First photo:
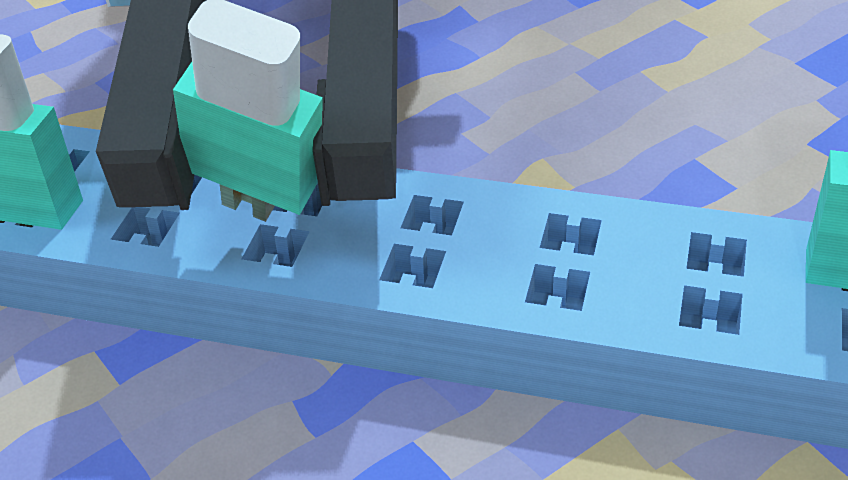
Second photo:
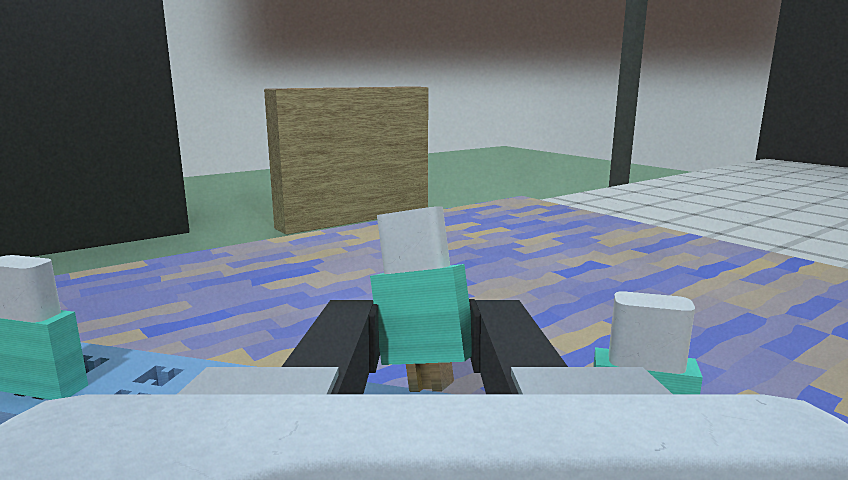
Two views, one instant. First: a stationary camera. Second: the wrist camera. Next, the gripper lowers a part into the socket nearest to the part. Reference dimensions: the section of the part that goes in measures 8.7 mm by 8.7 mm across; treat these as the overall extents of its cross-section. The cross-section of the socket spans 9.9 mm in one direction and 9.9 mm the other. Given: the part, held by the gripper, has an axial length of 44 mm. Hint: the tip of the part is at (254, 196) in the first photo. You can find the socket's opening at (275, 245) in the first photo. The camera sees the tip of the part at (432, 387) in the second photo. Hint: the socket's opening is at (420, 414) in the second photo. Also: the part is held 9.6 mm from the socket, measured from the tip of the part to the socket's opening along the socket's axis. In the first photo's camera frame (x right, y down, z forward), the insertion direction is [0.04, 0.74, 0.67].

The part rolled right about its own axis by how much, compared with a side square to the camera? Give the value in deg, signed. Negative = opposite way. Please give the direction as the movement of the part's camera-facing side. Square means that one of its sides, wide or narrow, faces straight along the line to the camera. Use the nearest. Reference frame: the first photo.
-29

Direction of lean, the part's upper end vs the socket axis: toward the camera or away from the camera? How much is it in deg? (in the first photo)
17° toward

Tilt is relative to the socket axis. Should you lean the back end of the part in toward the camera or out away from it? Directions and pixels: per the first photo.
away

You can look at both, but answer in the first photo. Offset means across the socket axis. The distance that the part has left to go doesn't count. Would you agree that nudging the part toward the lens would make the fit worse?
No

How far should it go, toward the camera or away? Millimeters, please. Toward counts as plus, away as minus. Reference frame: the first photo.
+3.2 mm

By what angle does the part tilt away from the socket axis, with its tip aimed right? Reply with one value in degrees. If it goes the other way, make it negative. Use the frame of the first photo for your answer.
-4

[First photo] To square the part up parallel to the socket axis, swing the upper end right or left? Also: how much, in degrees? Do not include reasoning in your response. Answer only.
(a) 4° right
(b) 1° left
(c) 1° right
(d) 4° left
d

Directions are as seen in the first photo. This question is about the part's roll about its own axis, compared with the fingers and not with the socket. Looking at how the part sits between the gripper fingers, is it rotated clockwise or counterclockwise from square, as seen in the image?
Clockwise

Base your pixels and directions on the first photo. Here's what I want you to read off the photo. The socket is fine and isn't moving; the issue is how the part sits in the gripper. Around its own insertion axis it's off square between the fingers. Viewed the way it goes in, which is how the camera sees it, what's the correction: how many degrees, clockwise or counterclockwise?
22 degrees counterclockwise

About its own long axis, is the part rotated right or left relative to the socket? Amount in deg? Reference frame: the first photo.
7° left

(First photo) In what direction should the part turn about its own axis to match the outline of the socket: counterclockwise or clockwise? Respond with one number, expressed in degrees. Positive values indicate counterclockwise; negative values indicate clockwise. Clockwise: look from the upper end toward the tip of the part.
7

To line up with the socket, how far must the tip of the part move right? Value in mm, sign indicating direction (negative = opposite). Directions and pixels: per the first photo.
2.2

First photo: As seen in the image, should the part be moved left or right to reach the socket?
Right
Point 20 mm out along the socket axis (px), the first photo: (261, 159)
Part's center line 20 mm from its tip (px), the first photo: (250, 129)
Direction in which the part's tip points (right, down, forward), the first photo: [-0.09, 0.53, 0.85]
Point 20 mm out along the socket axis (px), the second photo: (420, 344)
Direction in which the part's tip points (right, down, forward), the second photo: [0.13, 0.99, 0.01]
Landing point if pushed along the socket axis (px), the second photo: (431, 420)
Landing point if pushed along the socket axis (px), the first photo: (261, 235)

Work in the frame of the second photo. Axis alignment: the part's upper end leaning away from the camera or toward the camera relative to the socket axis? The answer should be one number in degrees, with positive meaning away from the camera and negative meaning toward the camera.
16

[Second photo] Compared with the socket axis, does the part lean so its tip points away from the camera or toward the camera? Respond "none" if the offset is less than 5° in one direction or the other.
Toward
